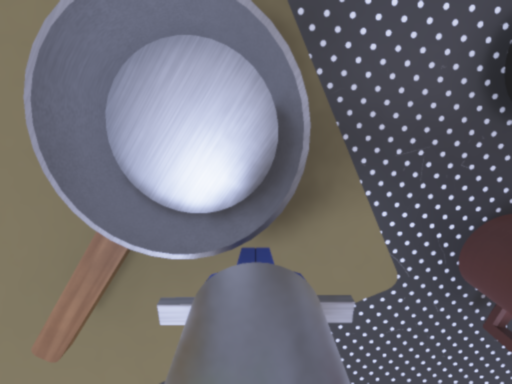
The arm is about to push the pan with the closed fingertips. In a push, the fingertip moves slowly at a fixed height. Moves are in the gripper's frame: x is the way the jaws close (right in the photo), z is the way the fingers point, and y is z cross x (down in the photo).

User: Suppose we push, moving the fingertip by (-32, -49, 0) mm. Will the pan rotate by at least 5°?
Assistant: No.
